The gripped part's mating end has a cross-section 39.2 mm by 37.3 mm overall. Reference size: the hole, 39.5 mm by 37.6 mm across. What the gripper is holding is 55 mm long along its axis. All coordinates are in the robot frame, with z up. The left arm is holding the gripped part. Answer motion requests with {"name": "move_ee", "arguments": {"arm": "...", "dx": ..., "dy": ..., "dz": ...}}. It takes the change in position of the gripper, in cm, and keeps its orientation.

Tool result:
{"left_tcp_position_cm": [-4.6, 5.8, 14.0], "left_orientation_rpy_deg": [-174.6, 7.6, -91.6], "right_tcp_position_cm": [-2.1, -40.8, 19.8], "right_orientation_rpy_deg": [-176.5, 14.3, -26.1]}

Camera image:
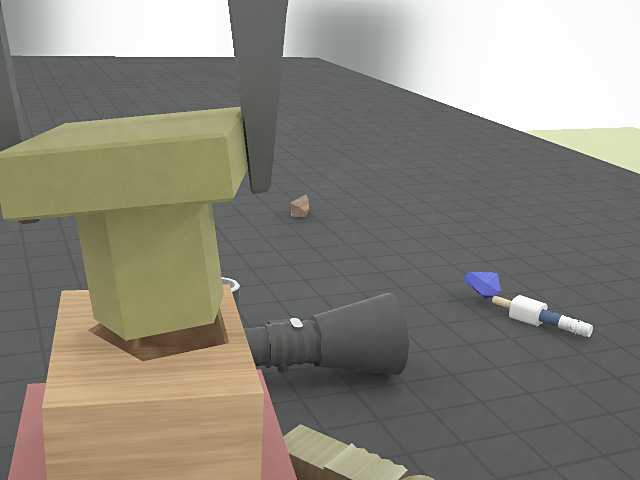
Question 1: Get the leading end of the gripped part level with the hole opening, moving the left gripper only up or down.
{"name": "move_ee", "arguments": {"arm": "left", "dx": 0.0, "dy": 0.0, "dz": -0.5}}
